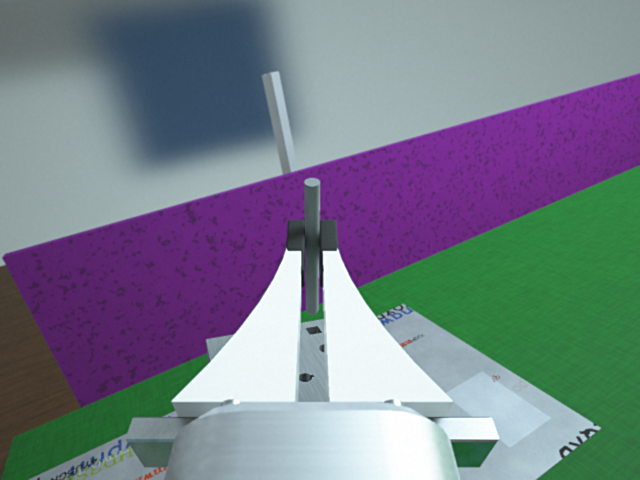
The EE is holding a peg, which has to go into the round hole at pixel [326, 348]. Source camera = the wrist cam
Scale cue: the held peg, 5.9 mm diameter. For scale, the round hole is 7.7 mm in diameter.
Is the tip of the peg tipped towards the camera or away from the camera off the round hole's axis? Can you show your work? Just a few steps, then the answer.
If it were straight, the peg would be seen about 62° from end-on
It's seen about 40° from end-on
Its rear end leans 62 - 40 = 22° towards the camera, so its tip points away from the camera
Answer: away
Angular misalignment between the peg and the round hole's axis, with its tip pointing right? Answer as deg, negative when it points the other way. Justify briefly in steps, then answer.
Tip at (312, 310)
50 mm back along its center line: (312, 229)
If it were straight, that would be at (313, 210)
The difference has a component of 0.4 px left
At about 2.33 px/mm, that's 0.4 / 2.33 = 0.2 mm
Its rear end leans asin(0.2 / 50) = 0° that way
Answer: 0
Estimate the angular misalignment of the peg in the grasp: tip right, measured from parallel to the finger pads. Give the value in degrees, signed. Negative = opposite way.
0
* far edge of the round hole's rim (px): (326, 344)
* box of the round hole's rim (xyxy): [318, 344, 333, 352]
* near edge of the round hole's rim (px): (326, 352)
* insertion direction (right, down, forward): [-0.02, 0.95, 0.31]
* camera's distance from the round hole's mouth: 20.5 cm
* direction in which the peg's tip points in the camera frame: [0.00, 0.77, 0.64]
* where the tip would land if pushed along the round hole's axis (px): (311, 347)
